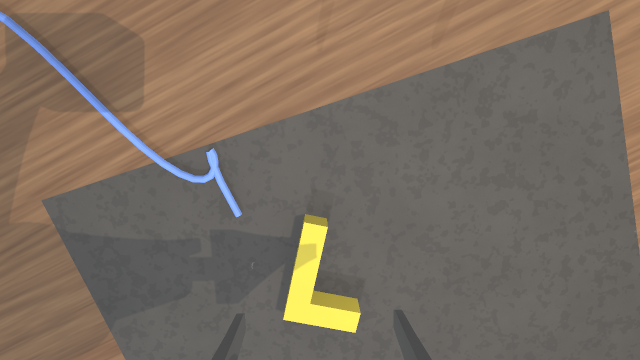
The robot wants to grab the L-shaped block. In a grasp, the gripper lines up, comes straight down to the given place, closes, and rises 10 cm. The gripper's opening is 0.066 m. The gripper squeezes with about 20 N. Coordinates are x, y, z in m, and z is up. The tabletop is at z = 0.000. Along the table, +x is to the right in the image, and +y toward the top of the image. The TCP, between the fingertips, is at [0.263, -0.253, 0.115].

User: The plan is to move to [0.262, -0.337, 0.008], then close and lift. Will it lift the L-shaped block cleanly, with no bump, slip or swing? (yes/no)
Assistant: no

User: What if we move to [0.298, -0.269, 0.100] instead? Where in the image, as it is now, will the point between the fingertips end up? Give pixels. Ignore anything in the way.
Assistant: [390, 327]
